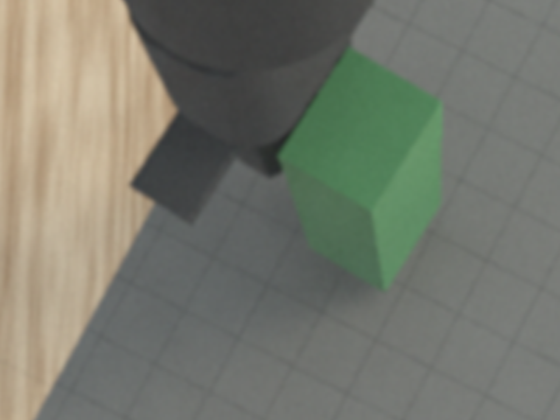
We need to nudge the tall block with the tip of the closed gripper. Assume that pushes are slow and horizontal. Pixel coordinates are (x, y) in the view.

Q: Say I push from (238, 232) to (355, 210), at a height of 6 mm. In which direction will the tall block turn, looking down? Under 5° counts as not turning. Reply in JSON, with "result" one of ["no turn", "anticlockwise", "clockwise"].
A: {"result": "no turn"}
